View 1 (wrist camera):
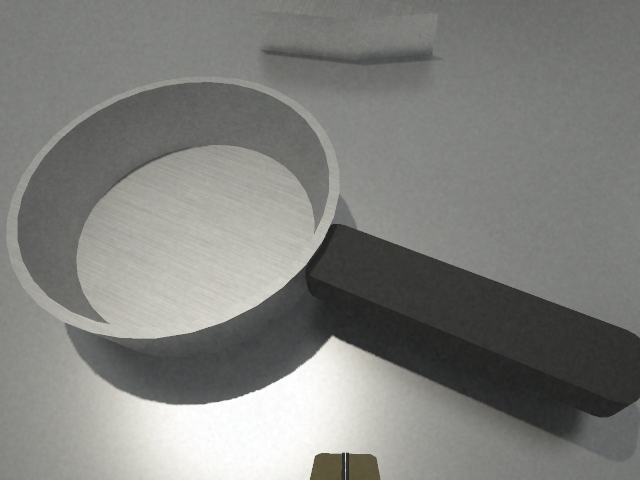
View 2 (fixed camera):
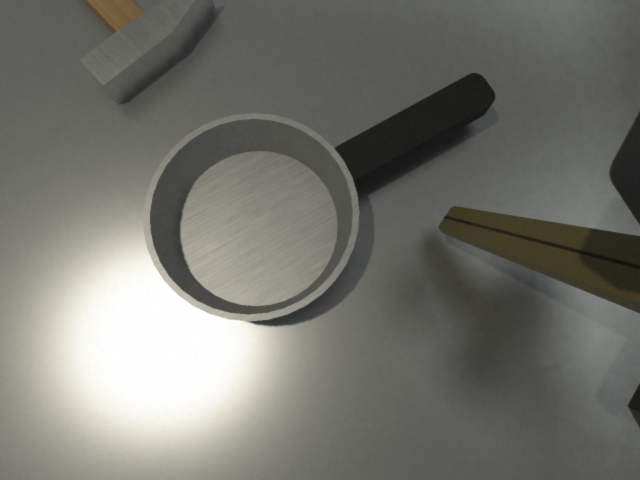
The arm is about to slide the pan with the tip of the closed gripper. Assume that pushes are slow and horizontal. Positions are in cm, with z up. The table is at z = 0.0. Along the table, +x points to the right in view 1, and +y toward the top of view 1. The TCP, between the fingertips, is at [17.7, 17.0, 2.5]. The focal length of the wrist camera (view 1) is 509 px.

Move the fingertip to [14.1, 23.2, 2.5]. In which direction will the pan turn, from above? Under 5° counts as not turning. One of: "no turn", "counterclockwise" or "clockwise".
no turn

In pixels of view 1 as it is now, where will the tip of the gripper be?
[233, 259]

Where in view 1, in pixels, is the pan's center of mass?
[212, 228]

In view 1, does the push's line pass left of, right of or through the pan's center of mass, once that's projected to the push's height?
Through it
